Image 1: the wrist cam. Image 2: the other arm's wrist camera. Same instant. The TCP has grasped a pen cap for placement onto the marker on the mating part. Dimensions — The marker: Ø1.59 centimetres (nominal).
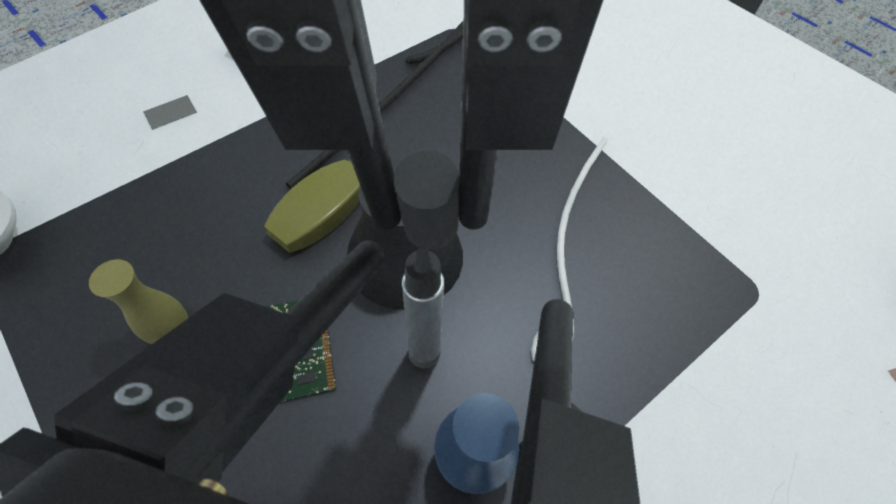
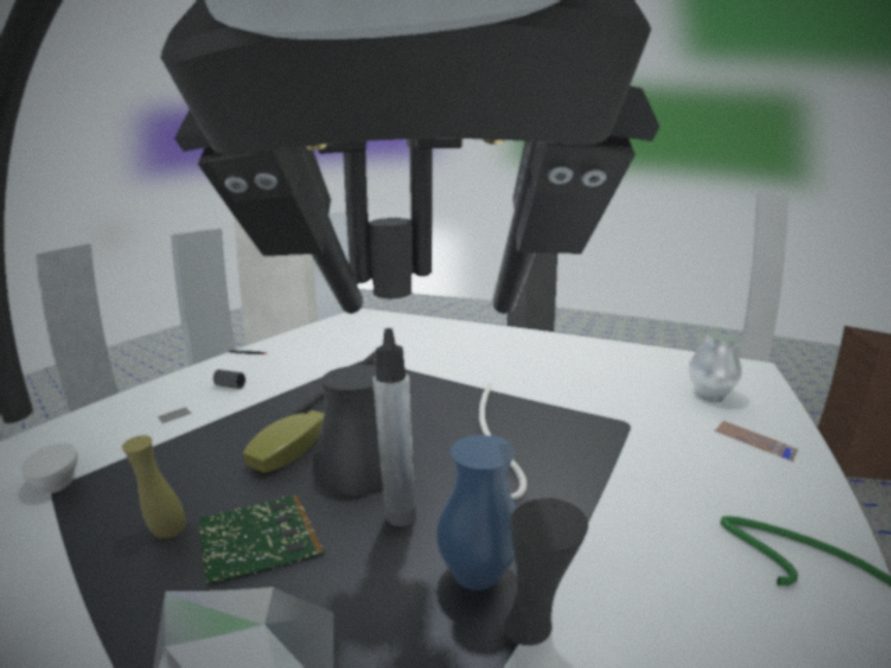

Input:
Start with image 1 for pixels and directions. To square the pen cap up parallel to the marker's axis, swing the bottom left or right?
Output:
Left

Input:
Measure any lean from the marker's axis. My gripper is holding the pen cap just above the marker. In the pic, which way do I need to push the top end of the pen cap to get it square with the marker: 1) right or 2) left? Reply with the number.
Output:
1

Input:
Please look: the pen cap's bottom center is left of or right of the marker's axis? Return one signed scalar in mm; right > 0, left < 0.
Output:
3.3

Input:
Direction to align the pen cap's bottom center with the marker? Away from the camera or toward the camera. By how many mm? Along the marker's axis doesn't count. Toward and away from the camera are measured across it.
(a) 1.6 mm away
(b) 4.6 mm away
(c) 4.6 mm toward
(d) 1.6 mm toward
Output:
d

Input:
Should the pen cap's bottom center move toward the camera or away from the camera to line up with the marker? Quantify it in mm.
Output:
Toward, 1.6 mm

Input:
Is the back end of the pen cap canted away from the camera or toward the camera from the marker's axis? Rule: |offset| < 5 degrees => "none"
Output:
Toward

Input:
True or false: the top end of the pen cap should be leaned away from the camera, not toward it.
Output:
True

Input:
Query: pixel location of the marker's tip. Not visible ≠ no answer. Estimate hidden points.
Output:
[422, 252]

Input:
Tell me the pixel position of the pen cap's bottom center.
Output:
[431, 224]

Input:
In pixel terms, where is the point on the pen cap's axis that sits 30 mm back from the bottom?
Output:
[427, 187]

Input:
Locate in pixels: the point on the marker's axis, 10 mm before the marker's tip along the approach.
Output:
[422, 239]

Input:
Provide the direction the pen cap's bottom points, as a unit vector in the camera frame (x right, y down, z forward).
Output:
[0.00, 0.33, 0.94]

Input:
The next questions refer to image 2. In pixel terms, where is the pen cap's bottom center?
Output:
[392, 292]

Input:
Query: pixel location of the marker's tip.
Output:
[388, 328]

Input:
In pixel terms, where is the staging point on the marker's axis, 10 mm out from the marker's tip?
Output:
[387, 308]

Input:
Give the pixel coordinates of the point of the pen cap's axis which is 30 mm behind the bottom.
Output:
[390, 232]

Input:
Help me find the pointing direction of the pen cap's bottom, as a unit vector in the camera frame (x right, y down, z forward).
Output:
[-0.01, 0.89, 0.45]

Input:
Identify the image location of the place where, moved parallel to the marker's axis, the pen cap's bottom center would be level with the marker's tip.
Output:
[394, 327]

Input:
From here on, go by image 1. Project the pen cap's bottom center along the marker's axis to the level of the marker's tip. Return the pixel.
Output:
[431, 248]

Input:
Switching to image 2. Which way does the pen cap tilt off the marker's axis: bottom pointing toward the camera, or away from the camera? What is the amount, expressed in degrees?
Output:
Away, 10 degrees
